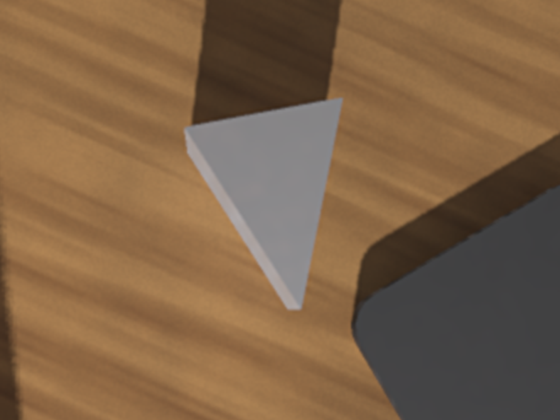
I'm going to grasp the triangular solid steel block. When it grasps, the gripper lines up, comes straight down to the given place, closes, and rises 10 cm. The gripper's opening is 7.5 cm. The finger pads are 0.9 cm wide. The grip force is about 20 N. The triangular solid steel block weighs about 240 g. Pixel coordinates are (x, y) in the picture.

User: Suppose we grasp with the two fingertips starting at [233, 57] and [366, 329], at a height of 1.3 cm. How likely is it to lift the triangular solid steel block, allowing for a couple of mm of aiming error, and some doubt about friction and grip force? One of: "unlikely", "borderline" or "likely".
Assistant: borderline
